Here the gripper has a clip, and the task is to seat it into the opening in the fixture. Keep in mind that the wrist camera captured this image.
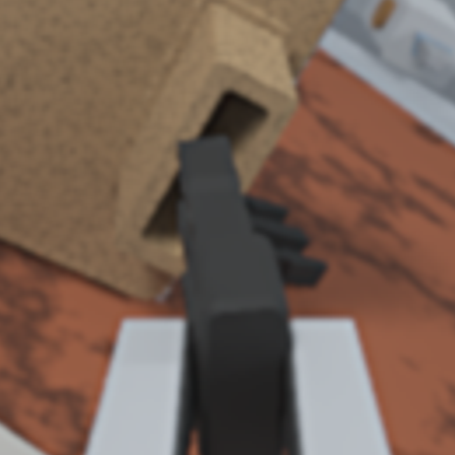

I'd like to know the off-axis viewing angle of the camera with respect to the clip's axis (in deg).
34
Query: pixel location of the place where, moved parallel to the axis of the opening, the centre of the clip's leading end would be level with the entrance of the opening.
[201, 178]
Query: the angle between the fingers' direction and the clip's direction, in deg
13
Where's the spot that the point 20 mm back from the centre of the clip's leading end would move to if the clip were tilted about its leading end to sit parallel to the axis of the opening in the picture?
[206, 281]
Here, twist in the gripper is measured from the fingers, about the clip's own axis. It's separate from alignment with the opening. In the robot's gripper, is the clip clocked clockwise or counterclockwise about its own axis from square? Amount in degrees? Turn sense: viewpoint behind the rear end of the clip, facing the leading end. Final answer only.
0°
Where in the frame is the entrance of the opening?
[202, 176]
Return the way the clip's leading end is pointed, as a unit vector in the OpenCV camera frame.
[-0.14, -0.62, 0.78]
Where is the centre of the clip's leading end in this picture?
[203, 214]
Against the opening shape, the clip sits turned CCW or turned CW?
CCW
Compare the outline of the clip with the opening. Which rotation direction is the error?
Counterclockwise
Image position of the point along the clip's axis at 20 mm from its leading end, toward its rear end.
[219, 293]
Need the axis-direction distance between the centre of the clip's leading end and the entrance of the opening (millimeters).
12.9
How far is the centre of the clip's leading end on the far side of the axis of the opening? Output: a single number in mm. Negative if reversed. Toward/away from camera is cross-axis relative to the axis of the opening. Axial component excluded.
0.4
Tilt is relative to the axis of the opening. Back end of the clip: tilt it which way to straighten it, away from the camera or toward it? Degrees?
Toward the camera, 7°
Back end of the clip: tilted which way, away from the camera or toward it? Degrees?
Away from the camera, 7°
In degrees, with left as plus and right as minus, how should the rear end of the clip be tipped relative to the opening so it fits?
+5°
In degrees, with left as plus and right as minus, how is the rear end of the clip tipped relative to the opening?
-5°
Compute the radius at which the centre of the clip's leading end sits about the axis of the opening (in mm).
0.4
